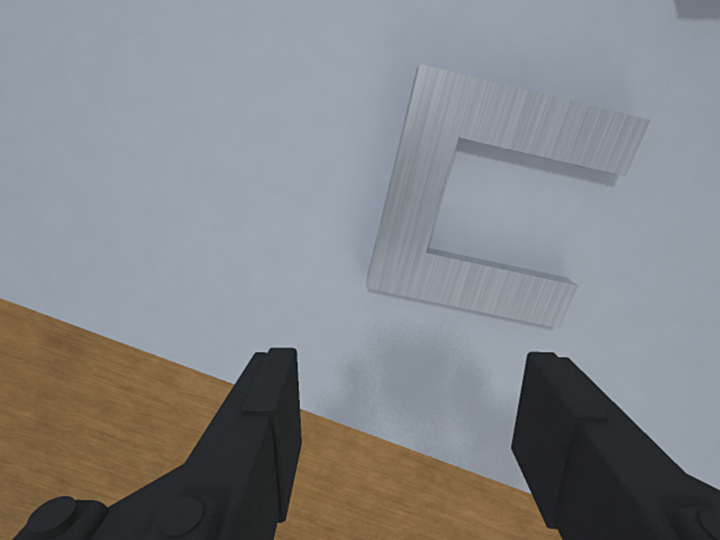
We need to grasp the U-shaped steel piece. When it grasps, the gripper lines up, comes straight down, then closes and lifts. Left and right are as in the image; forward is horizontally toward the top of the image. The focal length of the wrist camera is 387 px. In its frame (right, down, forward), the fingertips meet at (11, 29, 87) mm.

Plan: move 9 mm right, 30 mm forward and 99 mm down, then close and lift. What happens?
The fingers miss it, and close on air.

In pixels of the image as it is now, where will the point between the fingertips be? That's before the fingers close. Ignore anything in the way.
(409, 198)
